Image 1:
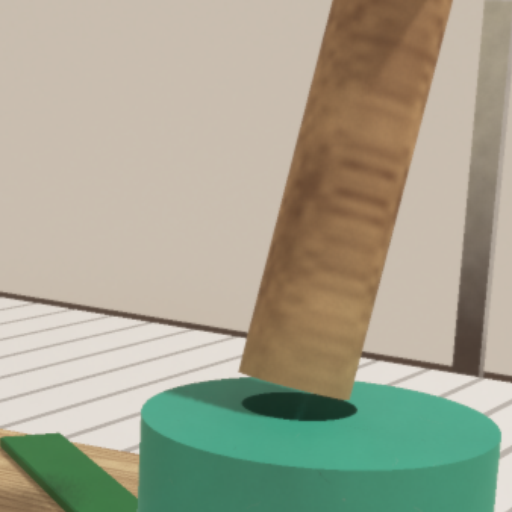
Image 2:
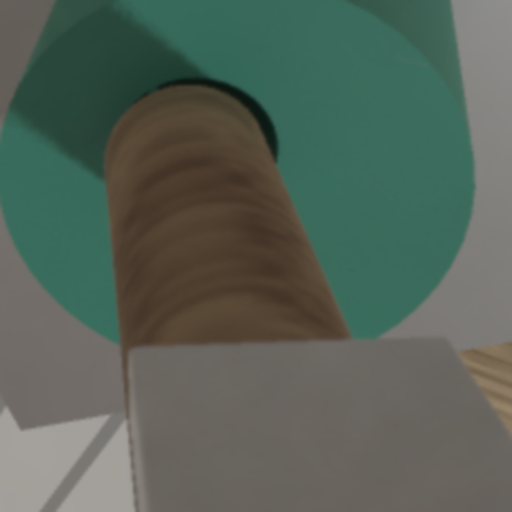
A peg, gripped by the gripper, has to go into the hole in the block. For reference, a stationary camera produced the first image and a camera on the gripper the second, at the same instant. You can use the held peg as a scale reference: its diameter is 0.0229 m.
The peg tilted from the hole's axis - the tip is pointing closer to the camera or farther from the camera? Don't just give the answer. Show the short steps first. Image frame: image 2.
If it were straight, the peg would be seen about 32° from end-on
It's seen about 21° from end-on
Its rear end leans 32 - 21 = 11° closer to the camera, so its tip points farther from the camera
Final answer: Farther
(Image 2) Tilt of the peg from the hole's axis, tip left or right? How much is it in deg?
9° left
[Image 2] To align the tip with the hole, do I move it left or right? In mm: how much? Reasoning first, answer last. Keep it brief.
Tip at (184, 162), hole at (196, 148)
Gap along the axis ≈ 4.1 mm
Pushed straight in, it lands at (187, 147)
Its miss has a component of 9.3 px left
Scale that way ≈ 6.96 px/mm
Offset = 9.3 / 6.96 = 1.3 mm
Final answer: 1.3 mm right
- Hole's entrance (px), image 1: (299, 406)
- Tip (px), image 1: (293, 385)
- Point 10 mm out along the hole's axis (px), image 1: (302, 357)
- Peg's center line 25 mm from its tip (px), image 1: (325, 263)
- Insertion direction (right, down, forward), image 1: [-0.04, 0.97, 0.23]
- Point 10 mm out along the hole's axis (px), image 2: (189, 184)
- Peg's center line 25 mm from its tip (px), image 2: (202, 232)
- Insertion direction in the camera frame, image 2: [0.26, -0.59, 0.77]
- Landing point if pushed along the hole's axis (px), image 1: (292, 405)
